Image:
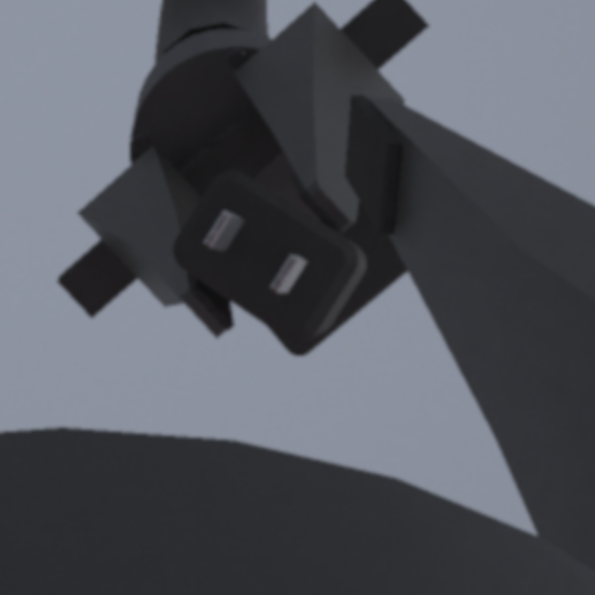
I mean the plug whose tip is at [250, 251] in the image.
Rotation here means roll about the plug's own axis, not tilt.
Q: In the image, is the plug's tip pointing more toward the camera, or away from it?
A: Toward

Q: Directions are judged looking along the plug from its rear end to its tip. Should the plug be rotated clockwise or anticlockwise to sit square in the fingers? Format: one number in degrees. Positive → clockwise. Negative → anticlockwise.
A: -17

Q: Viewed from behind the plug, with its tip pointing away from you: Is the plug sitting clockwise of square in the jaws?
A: Yes

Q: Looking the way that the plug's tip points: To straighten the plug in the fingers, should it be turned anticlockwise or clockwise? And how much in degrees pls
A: 17° anticlockwise
